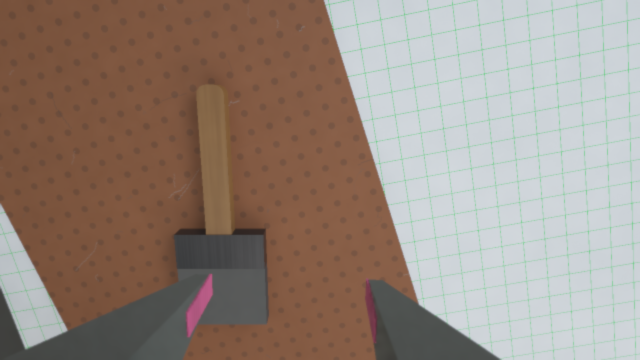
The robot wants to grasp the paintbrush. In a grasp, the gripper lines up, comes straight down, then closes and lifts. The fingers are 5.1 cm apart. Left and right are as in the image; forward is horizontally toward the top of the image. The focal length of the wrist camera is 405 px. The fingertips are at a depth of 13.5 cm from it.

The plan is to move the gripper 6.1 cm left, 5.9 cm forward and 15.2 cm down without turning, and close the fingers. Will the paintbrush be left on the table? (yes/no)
no

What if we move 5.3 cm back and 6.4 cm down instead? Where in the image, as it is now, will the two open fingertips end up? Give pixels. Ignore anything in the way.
[251, 319] and [350, 322]

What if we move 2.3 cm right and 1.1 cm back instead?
[283, 313] and [434, 317]
